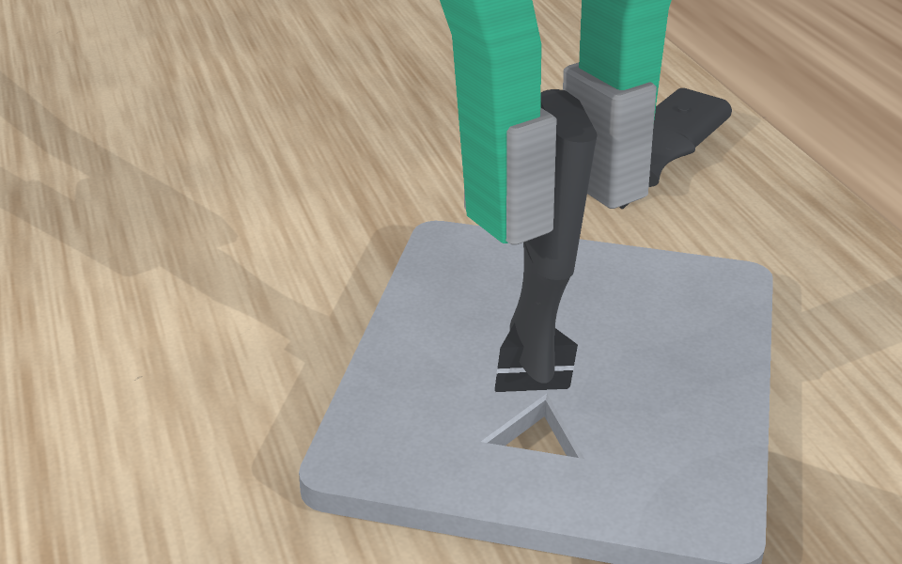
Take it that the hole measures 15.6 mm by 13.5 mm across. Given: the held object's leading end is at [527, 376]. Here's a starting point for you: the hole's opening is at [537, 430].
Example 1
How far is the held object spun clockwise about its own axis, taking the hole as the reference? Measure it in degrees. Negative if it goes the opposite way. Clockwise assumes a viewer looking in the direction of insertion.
-22
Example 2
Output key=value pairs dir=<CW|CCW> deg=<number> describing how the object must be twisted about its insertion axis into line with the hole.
dir=CW deg=22
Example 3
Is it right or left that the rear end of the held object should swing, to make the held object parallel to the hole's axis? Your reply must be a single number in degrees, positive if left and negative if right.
4
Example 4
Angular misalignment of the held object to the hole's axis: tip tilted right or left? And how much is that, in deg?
left, 4°
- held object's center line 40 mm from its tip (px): [559, 165]
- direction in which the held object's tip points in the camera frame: [-0.08, 0.81, 0.58]
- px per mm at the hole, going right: 5.9
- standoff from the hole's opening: 11.4 mm
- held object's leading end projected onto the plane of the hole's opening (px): [524, 429]
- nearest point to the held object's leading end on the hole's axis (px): [540, 378]
